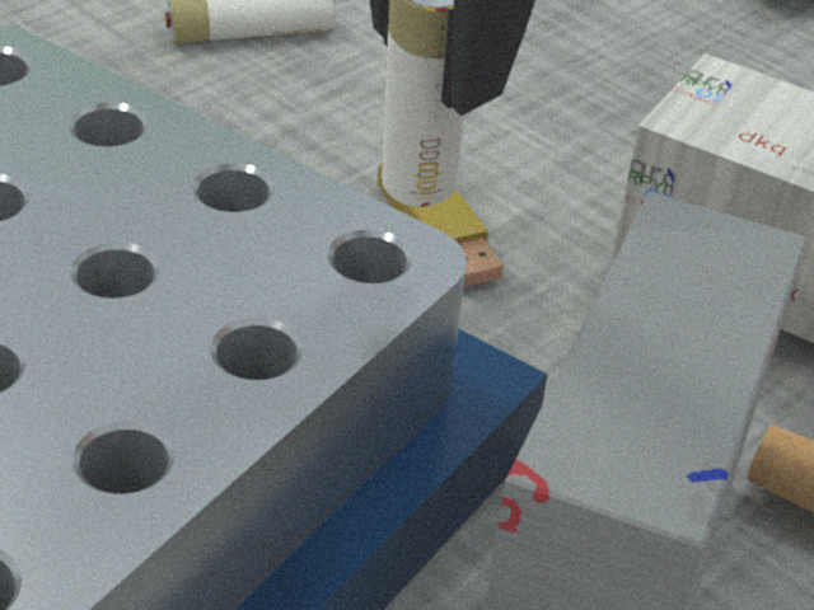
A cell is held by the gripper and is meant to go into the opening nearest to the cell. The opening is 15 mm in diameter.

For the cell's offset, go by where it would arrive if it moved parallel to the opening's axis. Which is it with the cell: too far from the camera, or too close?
Too close to the camera, 3 mm.
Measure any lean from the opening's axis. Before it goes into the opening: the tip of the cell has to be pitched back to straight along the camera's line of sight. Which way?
Toward the lens
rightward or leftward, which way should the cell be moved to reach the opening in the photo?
leftward
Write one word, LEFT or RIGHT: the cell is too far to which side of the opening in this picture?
RIGHT
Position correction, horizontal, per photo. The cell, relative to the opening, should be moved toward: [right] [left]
Left
